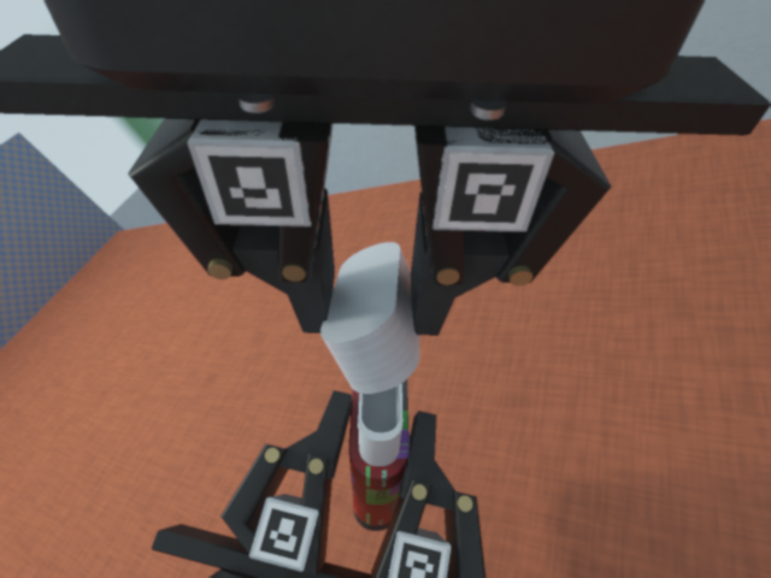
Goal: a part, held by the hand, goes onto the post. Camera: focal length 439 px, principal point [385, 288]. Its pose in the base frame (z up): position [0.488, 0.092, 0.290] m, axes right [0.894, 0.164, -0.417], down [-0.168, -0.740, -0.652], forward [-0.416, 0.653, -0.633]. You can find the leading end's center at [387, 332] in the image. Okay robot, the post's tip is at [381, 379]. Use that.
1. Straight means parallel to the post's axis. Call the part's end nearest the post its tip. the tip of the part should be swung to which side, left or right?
left
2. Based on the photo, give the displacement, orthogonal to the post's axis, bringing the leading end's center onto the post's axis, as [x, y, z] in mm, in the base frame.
[-1.4, 2.4, 0.7]
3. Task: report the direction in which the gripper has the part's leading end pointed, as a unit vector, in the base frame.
[0.02, -0.24, -0.97]
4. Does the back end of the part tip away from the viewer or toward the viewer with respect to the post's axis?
away
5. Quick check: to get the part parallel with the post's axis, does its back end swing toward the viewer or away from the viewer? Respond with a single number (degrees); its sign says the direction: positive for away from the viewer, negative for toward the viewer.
-19
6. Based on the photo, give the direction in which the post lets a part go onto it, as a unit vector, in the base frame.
[-0.45, 0.00, -0.89]
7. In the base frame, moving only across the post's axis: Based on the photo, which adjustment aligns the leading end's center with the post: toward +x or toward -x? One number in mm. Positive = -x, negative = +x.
1
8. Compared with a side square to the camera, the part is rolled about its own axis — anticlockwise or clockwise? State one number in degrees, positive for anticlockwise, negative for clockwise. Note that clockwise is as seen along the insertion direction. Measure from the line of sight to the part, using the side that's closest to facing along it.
-18
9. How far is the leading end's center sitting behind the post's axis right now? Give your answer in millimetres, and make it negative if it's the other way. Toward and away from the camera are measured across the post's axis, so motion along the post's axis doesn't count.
-3
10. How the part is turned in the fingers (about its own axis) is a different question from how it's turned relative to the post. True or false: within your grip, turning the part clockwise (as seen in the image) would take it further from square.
True
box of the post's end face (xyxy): [358, 328, 402, 440]
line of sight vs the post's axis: 30°
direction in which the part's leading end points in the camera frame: [0.38, 0.81, 0.45]
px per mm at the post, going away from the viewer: 2.6
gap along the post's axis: 31 mm
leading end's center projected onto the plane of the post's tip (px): [384, 386]
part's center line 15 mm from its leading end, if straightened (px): [389, 297]
